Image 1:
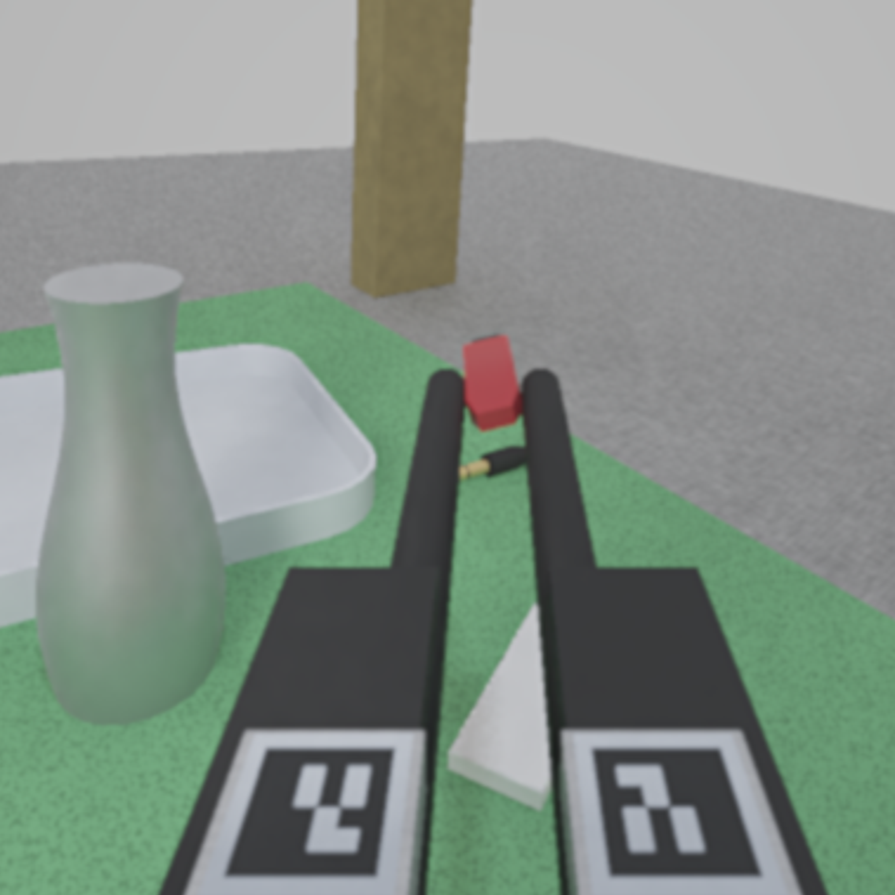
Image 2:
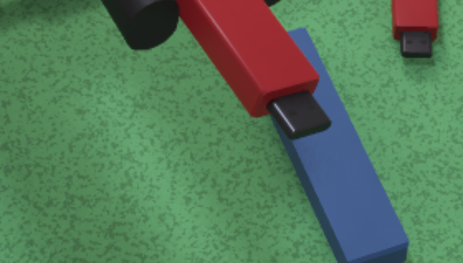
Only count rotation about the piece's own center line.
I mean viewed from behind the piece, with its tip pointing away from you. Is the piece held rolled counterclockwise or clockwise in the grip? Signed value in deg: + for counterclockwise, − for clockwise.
+13.7

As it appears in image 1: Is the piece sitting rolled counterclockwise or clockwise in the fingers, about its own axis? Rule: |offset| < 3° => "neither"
Counterclockwise

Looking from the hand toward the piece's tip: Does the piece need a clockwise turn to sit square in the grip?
Yes

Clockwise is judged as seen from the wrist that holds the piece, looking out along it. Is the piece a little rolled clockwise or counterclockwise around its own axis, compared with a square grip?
Counterclockwise
